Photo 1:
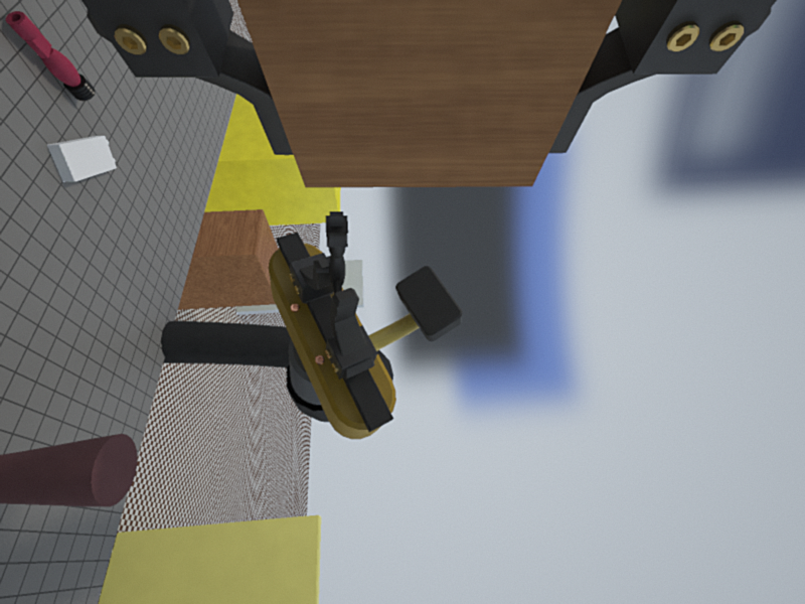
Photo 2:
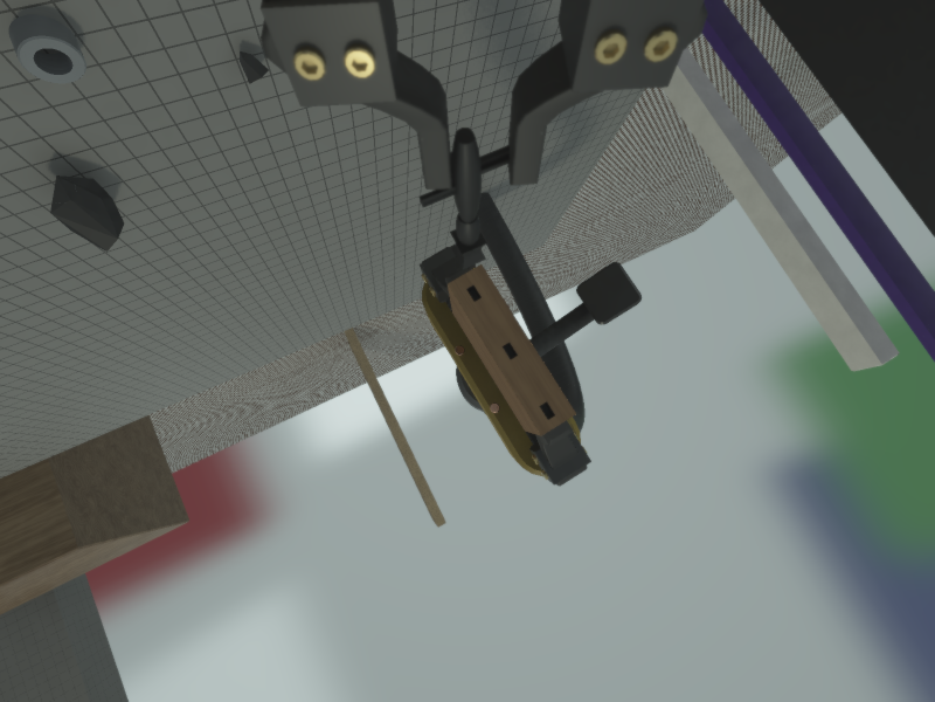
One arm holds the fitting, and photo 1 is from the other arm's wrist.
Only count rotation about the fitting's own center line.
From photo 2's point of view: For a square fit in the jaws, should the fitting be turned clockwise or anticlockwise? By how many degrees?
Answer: 22.8° clockwise

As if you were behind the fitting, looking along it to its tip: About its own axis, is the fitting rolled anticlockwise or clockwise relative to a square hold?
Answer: anticlockwise

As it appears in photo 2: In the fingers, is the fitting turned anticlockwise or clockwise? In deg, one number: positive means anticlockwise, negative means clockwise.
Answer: 22.8
